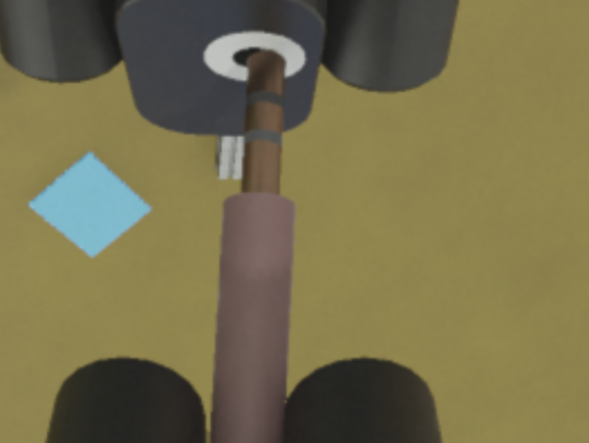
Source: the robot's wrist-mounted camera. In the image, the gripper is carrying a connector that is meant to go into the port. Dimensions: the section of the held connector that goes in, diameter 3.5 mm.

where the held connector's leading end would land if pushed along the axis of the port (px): [267, 53]
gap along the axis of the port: 0.2 mm
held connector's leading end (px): [267, 55]
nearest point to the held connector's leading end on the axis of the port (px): [254, 60]
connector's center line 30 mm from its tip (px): [249, 382]
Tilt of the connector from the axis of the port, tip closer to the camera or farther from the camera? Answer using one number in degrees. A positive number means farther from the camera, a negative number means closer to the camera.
2.1
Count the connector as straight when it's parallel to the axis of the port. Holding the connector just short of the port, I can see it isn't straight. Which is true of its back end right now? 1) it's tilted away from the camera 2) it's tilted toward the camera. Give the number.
2
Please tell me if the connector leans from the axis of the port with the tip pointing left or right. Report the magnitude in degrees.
right, 1.4°
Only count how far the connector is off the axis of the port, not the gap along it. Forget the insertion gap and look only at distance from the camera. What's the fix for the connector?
Move it away from the camera.
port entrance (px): [254, 57]
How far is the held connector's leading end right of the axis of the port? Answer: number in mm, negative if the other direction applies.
1.1
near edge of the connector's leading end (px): [267, 48]
